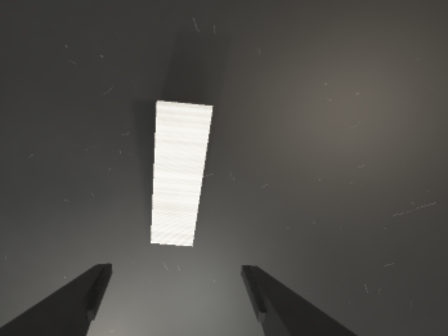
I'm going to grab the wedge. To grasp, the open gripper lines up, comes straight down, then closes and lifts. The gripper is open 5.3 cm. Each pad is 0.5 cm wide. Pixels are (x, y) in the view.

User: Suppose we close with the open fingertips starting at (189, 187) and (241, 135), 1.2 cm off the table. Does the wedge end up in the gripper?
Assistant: No
